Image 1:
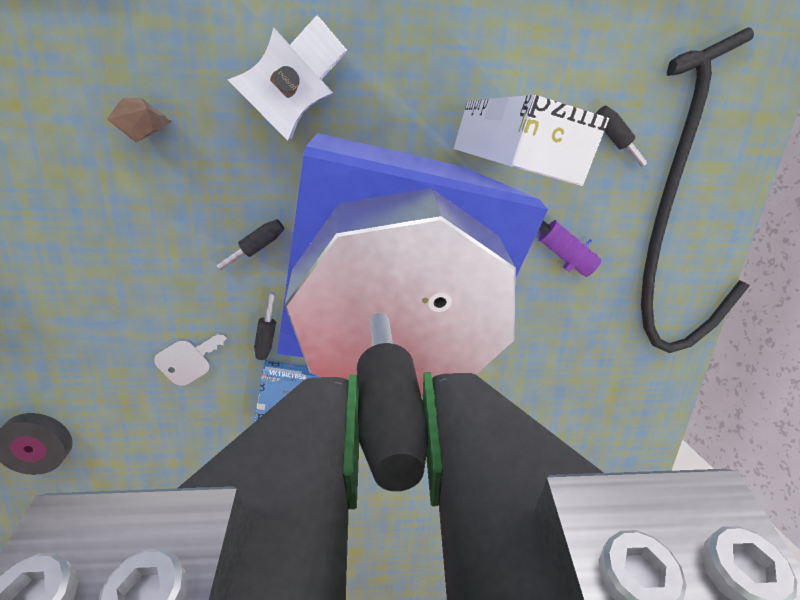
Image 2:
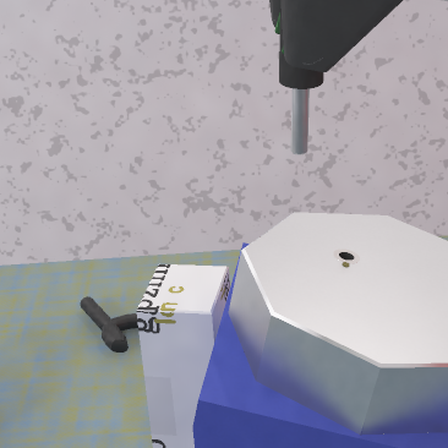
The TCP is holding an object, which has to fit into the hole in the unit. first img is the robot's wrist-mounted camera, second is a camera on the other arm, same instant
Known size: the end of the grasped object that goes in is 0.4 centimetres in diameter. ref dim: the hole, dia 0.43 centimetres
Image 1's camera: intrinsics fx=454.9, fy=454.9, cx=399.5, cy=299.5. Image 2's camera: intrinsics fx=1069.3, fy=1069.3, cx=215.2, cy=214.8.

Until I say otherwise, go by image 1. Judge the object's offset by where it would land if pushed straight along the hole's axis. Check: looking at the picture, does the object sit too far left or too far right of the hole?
Too far left
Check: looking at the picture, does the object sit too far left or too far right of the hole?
Too far left
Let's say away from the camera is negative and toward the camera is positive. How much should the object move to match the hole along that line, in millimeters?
-27.4 mm
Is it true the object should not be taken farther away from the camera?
No
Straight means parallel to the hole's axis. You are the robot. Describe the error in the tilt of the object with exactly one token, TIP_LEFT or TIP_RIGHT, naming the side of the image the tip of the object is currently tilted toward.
TIP_LEFT
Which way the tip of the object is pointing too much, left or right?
It points too much to the left.
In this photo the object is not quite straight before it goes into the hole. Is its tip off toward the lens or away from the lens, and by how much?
Away from the lens, 10°
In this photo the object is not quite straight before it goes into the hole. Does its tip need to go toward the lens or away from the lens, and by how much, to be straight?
Toward the lens, 10°
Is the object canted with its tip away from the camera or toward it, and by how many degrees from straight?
Tip away from the camera, 10°
